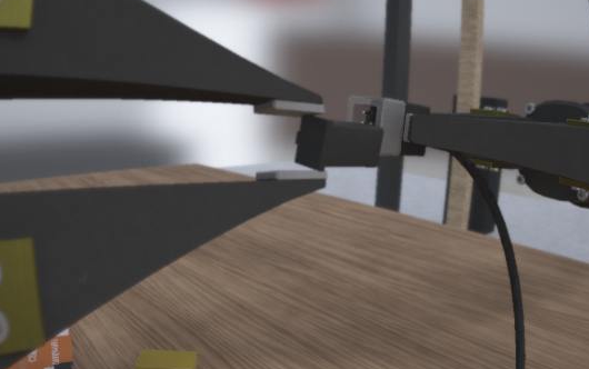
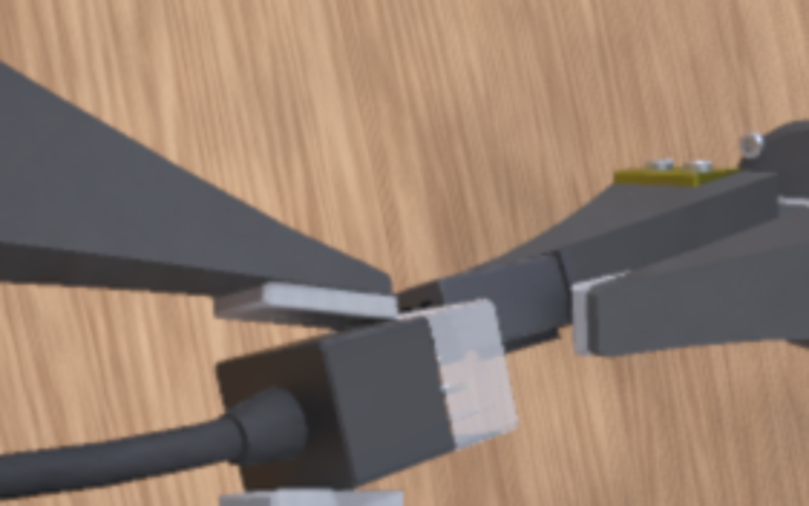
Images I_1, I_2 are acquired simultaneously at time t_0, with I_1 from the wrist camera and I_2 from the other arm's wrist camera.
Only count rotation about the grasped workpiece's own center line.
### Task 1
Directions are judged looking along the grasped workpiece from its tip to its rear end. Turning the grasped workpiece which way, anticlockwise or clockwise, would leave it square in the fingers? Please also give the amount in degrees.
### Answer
clockwise, 17°
